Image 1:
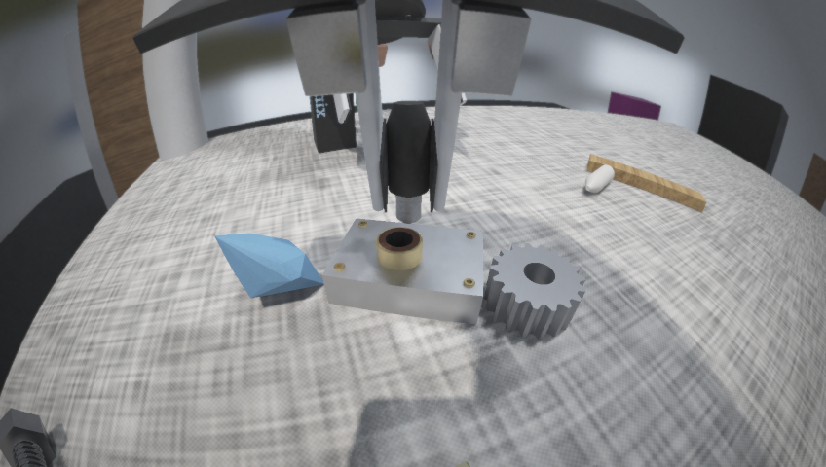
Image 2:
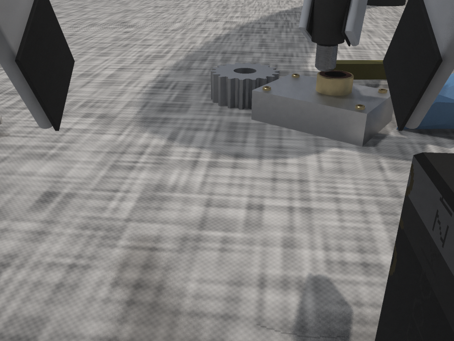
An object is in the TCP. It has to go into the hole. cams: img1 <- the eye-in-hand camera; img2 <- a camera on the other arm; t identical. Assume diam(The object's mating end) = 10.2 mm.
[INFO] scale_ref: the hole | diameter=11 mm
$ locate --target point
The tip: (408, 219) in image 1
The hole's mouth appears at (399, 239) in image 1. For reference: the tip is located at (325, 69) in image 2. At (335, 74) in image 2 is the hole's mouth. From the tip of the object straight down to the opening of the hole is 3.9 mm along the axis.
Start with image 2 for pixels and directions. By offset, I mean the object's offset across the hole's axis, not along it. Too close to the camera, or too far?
Too close.
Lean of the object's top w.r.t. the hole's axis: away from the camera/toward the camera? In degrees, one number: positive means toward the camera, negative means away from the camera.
1
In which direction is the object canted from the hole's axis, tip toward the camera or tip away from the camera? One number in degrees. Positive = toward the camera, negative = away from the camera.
-1
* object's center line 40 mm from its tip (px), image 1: (408, 122)
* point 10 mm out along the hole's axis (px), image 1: (398, 217)
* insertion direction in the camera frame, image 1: [0.00, 0.82, 0.58]
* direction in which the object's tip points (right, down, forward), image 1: [0.00, 0.83, 0.56]
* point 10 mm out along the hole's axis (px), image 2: (337, 54)
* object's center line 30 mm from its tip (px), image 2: (331, 6)
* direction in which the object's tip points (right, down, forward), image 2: [0.00, 0.88, 0.47]
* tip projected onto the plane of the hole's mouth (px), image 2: (324, 77)
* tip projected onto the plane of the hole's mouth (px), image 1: (408, 227)
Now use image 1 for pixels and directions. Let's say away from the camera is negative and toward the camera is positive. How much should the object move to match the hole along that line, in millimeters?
+8.5 mm
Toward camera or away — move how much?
8.5 mm toward the camera.
